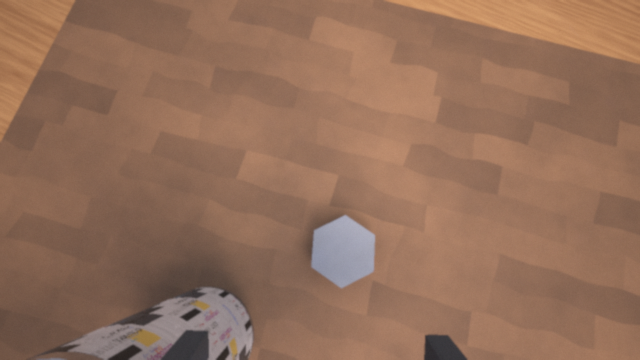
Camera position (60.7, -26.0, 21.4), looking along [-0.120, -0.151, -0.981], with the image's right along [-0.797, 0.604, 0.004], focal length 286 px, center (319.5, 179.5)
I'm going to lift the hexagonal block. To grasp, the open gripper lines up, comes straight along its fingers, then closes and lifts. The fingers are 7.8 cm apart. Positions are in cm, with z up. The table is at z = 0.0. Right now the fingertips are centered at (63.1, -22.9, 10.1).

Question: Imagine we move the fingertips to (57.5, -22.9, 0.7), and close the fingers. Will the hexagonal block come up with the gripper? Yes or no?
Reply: No
